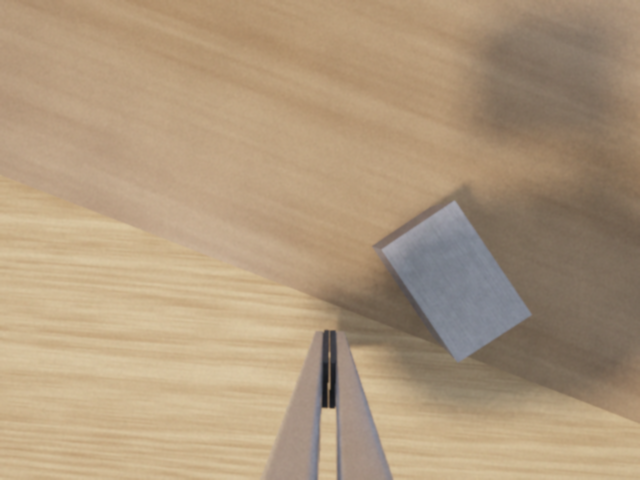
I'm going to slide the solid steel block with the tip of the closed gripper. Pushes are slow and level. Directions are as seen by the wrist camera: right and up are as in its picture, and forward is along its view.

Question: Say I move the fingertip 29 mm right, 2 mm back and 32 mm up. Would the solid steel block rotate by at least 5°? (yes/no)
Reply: yes

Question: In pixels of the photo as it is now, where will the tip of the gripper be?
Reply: (414, 259)
